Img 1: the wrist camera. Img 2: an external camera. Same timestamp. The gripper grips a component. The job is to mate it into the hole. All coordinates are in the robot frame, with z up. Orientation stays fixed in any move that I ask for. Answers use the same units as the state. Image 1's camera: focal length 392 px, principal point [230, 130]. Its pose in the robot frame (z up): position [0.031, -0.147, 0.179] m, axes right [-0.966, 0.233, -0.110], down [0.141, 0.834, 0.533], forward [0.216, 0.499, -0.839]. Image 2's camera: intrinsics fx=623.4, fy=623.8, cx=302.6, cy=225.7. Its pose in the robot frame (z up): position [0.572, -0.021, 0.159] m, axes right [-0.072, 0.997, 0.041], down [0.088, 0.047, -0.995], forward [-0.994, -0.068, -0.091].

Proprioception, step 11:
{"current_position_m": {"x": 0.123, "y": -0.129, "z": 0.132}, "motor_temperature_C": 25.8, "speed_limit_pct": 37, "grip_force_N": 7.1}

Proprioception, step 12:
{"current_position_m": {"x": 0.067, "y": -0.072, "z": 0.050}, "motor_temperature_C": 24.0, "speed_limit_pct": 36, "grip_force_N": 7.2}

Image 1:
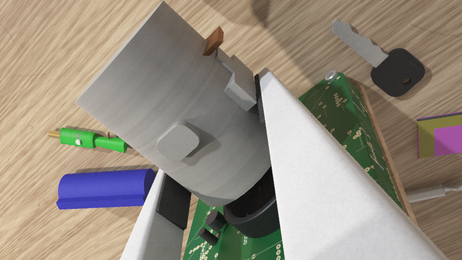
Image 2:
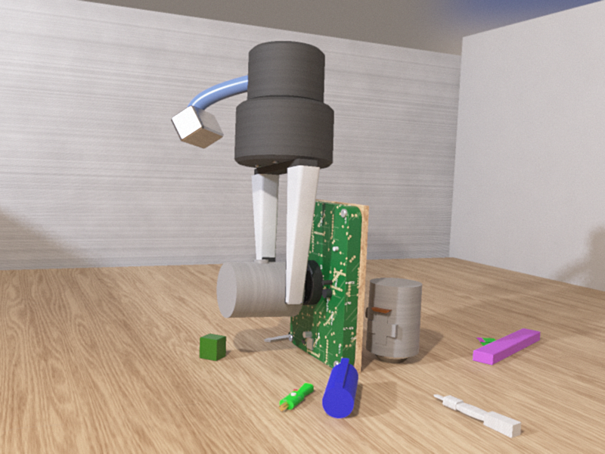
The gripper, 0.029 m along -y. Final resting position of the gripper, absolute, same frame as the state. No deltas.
{"x": 0.067, "y": -0.101, "z": 0.050}

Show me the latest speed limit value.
36%
